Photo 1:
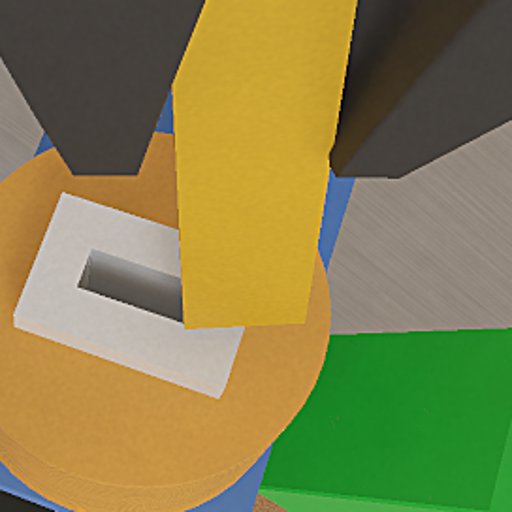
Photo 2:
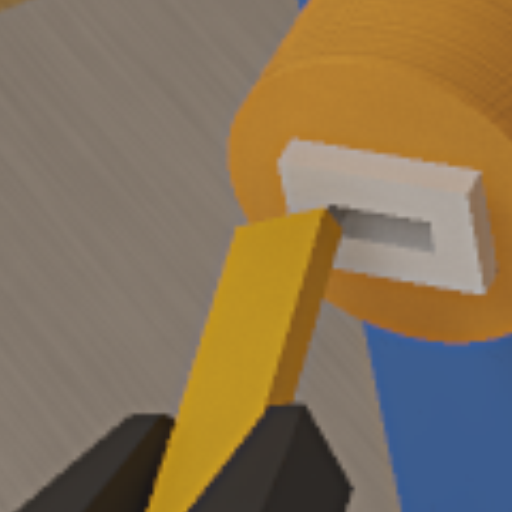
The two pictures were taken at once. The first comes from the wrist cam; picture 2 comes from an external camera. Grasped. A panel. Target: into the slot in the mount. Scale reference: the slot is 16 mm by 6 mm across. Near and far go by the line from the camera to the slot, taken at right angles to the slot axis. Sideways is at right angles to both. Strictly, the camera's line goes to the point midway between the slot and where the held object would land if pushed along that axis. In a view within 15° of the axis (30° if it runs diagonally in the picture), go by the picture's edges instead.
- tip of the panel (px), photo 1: x=242, y=309
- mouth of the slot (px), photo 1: x=140, y=286
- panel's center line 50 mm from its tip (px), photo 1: x=254, y=66
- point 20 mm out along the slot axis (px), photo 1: x=154, y=228
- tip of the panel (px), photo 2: x=289, y=227
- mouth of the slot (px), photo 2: x=381, y=228
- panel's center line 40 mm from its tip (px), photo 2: x=227, y=435
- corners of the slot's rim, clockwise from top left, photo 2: x=327, y=204, x=430, y=222, x=435, y=253, x=334, y=235
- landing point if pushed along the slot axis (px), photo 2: x=296, y=216
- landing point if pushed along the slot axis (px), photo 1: x=239, y=315

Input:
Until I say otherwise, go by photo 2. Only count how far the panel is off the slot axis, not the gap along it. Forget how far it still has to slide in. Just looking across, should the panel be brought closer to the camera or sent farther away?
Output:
closer

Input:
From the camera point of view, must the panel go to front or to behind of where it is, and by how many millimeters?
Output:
To front, 7.4 mm

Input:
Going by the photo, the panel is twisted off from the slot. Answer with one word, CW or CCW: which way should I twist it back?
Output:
CW

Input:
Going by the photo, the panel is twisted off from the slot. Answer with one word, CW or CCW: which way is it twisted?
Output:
CCW

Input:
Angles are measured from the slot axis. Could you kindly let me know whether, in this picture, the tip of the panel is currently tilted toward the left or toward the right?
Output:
The tip is tilted toward the left.

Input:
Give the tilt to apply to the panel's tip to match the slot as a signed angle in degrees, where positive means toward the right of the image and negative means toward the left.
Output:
+11°

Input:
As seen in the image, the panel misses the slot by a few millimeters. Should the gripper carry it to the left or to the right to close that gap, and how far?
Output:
To the right, 11.3 mm

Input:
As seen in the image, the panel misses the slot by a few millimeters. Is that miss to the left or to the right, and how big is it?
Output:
To the left, 11.3 mm
